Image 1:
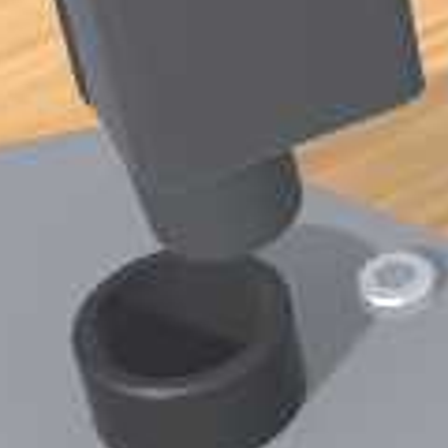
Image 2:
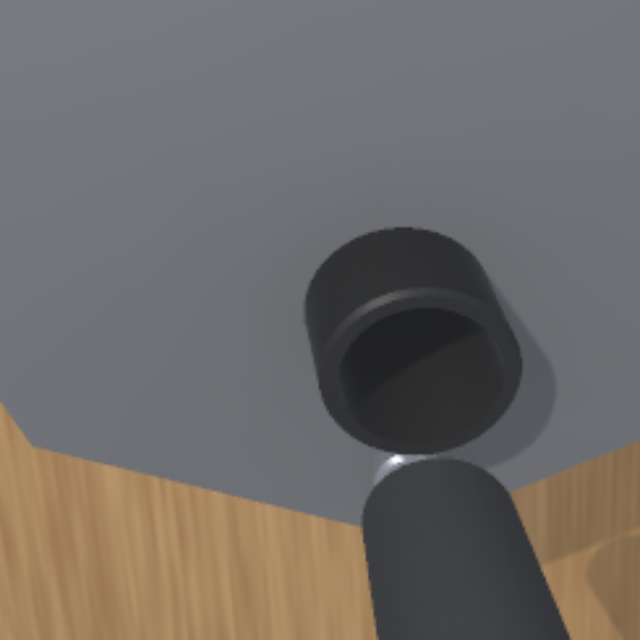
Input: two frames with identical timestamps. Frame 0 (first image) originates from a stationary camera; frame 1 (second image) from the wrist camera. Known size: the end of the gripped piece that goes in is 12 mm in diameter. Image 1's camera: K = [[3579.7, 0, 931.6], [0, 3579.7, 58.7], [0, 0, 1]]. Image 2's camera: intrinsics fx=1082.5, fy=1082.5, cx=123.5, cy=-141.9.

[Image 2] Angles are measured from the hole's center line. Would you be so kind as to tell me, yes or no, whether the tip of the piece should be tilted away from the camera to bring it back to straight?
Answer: No
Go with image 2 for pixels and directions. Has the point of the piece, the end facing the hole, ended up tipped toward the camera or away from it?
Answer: Away from it
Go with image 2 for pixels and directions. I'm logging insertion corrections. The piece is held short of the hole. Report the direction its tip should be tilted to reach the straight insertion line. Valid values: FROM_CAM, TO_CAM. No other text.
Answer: TO_CAM
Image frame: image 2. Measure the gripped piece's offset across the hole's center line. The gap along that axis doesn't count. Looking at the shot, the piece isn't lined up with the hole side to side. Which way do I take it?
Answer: Right
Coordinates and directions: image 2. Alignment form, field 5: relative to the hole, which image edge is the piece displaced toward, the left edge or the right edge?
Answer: Left edge
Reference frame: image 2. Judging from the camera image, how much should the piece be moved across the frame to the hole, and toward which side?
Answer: 2 mm toward the right
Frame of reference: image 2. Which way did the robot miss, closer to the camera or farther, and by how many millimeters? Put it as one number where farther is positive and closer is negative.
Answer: +4 mm
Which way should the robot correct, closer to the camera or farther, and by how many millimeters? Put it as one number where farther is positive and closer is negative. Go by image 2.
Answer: -4 mm
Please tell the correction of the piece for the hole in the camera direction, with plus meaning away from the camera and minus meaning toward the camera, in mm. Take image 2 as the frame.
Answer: -4 mm
